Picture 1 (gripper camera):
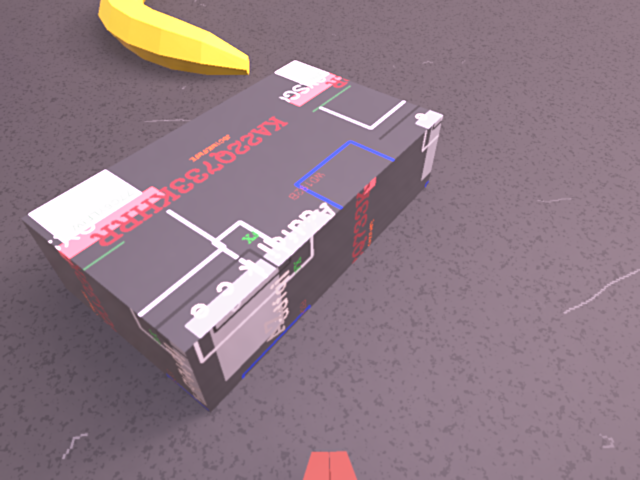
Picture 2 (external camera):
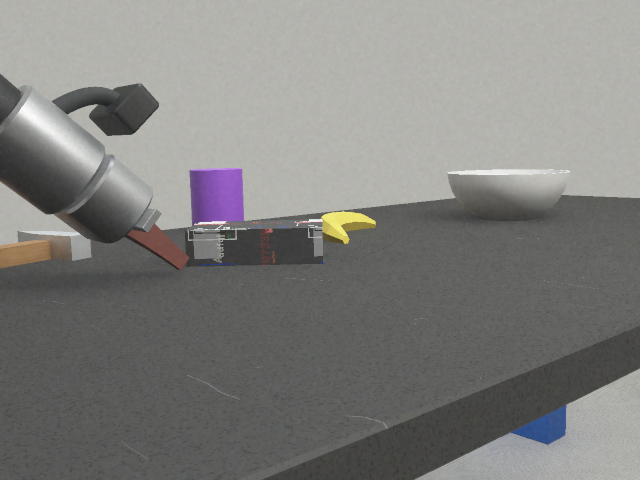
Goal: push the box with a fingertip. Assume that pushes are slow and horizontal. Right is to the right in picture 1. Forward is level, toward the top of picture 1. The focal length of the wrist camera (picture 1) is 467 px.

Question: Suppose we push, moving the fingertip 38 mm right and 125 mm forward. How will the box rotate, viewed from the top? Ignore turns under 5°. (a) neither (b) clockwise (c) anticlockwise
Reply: c

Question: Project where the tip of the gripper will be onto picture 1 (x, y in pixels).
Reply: (415, 155)

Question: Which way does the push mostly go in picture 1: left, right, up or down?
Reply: up

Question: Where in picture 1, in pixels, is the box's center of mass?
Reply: (261, 198)

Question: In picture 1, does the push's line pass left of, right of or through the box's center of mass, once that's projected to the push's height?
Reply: Right of it
